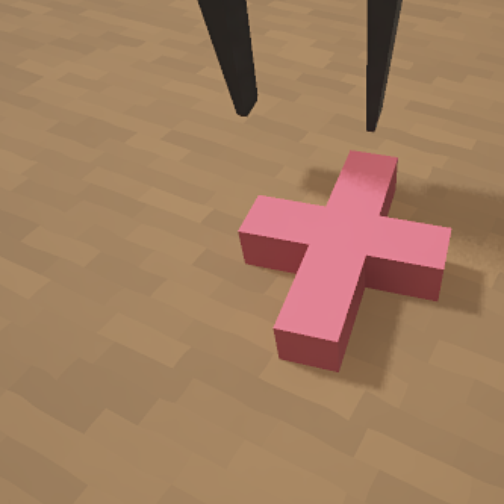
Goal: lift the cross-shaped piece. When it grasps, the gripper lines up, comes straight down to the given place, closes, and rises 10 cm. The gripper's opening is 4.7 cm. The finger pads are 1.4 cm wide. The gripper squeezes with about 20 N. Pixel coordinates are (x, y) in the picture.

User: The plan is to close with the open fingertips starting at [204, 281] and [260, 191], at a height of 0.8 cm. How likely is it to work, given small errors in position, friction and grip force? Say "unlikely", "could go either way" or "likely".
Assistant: could go either way
